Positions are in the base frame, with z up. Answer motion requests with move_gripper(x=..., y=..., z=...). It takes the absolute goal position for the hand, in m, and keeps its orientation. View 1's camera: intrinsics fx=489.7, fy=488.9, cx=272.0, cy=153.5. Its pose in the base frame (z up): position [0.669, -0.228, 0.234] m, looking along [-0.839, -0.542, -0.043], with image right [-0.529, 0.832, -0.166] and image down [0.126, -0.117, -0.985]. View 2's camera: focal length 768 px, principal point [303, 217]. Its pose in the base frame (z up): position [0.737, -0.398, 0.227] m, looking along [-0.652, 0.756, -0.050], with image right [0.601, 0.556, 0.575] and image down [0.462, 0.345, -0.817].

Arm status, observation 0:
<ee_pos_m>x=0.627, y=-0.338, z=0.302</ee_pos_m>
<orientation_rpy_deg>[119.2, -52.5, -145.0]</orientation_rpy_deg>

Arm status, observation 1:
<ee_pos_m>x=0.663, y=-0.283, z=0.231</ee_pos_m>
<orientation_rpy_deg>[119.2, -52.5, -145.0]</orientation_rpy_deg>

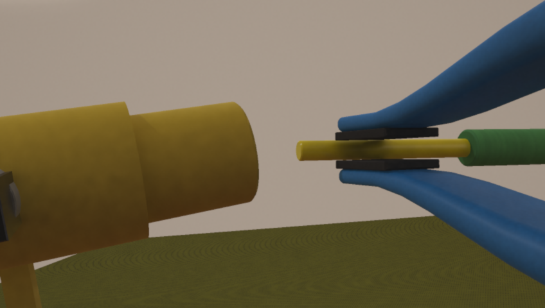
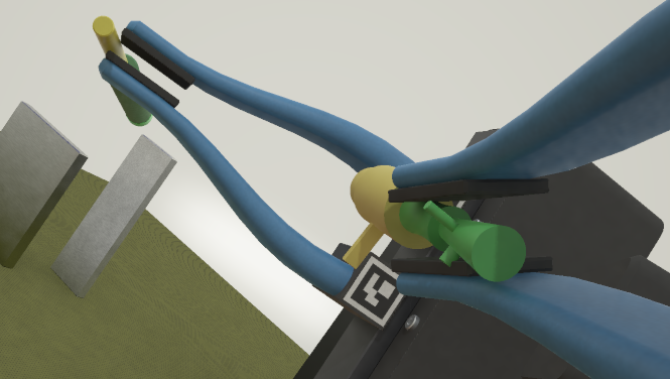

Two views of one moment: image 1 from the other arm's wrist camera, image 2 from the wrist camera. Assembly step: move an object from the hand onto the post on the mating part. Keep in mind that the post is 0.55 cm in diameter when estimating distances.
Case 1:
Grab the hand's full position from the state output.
x=0.663, y=-0.283, z=0.231

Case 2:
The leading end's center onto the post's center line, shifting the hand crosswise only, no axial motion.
move_gripper(x=0.610, y=-0.339, z=0.231)

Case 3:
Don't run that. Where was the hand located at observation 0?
x=0.627, y=-0.338, z=0.302

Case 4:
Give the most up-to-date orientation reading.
[119.2, -52.5, -145.0]
